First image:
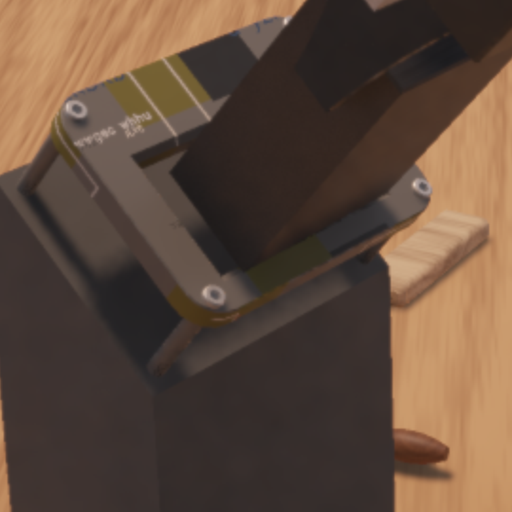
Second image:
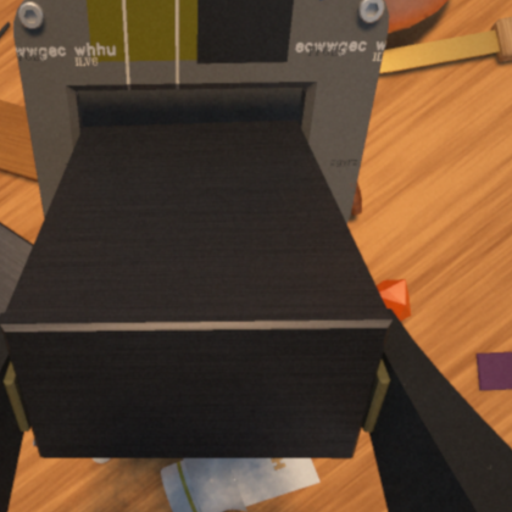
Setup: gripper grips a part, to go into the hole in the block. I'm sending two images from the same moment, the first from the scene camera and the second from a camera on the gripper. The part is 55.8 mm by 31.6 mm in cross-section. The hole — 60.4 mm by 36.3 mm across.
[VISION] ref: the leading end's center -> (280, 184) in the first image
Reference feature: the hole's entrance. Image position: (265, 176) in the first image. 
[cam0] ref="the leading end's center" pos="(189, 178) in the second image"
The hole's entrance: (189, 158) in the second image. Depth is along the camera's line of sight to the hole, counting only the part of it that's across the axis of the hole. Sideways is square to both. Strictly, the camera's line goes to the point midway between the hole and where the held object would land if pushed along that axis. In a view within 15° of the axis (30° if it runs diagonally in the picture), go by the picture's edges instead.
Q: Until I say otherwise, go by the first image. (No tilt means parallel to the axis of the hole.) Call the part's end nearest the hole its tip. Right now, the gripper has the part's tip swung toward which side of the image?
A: Left

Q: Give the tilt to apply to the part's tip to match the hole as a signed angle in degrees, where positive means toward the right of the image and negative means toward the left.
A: +2°

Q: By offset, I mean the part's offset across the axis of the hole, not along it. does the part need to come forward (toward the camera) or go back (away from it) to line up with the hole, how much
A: back, 1.6 mm

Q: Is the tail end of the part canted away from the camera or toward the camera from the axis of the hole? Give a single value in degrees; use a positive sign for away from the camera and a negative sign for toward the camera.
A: -1

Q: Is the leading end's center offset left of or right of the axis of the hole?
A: Right

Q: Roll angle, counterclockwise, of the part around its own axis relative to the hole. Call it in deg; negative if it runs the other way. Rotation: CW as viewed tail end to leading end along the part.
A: 1
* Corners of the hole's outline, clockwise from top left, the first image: (139, 159), (301, 89), (382, 192), (224, 272)
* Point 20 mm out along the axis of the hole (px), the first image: (299, 132)
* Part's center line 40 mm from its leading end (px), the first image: (353, 99)
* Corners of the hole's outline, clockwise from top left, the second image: (74, 93), (308, 89), (291, 216), (88, 218)
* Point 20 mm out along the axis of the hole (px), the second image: (191, 189)
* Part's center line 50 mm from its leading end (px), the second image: (191, 284)
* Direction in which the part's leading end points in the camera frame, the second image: [0.03, -0.61, 0.79]
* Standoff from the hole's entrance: 2.5 mm
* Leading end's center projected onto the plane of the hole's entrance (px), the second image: (189, 174)
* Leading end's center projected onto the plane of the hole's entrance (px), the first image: (275, 190)

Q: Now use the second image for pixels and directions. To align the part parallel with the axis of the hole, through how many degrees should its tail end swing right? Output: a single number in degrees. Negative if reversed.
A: 1

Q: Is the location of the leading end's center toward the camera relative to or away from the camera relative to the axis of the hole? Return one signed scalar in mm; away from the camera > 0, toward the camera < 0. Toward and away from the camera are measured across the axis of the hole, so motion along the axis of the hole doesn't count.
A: 4.7

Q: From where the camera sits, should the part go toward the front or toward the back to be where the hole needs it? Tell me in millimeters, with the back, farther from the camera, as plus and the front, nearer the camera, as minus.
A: -4.7 mm
